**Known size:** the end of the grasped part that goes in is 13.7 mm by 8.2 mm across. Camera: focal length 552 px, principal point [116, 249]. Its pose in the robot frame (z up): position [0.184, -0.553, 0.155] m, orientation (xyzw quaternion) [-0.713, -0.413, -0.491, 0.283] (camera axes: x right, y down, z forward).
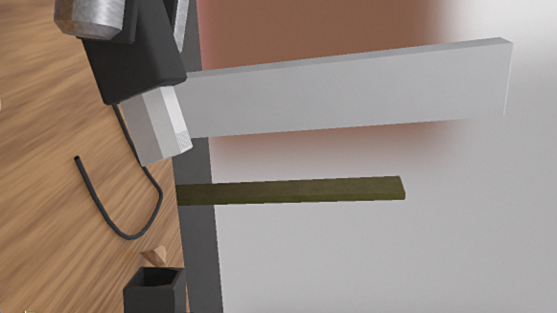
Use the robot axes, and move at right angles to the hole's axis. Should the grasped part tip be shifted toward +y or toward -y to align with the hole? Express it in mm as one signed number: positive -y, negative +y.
-2
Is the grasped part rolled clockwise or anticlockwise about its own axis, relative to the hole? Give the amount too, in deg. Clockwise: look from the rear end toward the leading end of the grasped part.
Clockwise, 6°
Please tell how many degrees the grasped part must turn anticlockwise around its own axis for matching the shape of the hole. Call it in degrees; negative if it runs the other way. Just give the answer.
6
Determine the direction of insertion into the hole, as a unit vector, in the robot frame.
[0.96, -0.27, -0.04]
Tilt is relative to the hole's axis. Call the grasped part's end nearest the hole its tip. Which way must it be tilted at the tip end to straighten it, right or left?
left
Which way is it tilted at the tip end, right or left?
right
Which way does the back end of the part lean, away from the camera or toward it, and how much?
Away from the camera, 3 degrees.
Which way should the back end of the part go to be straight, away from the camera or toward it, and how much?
Toward the camera, 3 degrees.
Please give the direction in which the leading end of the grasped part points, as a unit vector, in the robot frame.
[0.94, -0.22, 0.26]
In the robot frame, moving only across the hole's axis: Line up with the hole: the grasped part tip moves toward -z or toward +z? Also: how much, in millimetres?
-z, 5 mm
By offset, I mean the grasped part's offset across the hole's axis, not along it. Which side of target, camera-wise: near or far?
Near.
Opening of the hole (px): [155, 276]
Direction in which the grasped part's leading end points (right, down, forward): [0.34, 0.93, 0.16]
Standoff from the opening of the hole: 27 mm
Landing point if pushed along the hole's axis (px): [172, 280]
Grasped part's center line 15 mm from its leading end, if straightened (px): [167, 81]
